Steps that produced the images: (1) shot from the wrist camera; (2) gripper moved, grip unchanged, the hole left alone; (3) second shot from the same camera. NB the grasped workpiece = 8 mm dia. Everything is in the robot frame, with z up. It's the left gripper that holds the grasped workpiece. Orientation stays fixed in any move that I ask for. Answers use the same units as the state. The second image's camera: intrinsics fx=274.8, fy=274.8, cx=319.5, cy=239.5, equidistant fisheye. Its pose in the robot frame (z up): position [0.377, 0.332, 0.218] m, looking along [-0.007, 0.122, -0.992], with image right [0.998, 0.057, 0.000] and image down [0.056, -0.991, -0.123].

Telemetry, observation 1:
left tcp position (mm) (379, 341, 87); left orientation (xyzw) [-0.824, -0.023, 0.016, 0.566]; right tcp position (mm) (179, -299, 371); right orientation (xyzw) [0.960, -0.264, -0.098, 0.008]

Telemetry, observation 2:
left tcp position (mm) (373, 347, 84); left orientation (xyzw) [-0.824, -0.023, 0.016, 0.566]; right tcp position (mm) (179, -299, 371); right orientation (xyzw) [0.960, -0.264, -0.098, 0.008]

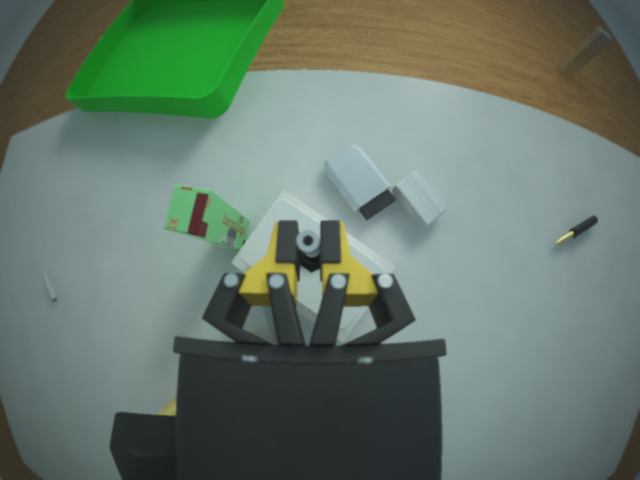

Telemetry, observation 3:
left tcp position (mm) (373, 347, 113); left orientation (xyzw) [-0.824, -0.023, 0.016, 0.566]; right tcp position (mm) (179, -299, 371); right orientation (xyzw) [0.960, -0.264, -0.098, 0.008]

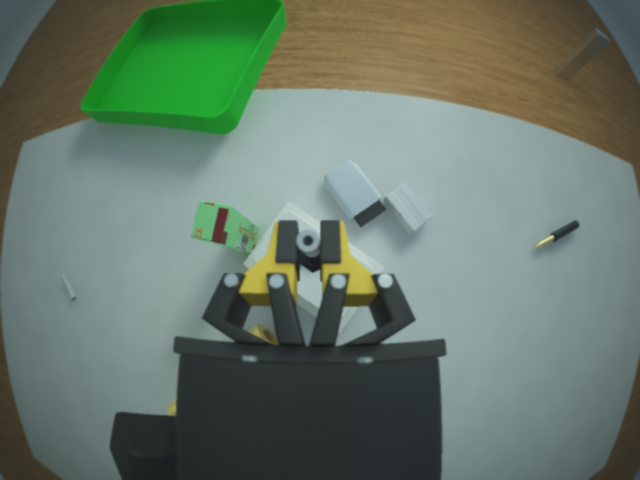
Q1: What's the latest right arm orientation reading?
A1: [0.960, -0.264, -0.098, 0.008]

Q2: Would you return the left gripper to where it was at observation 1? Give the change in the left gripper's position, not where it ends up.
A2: (6, -6, -26)
